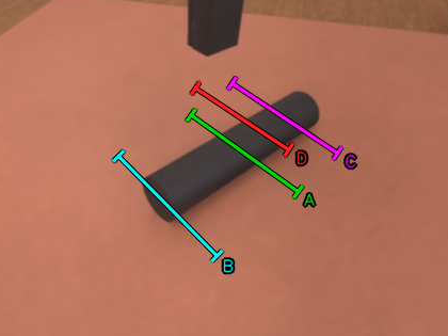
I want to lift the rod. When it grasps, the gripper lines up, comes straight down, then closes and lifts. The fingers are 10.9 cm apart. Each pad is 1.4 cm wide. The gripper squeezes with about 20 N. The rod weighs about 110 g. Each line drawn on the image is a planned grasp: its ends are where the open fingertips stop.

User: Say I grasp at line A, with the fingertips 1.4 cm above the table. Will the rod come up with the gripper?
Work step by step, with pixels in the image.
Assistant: Open fingertips: (191, 115) and (298, 191)
Way in: clear.
The fingers overlap it by 1.9 cm from their tips.
Width at the pads: 3.2 cm
Once gripped, the pads press on it head-on.
Weight: about 110 g
Center of mass: (239, 148), 0.2 cm horizontally from the middle of where it's gripped
The pads can hold that.
Answer: Yes
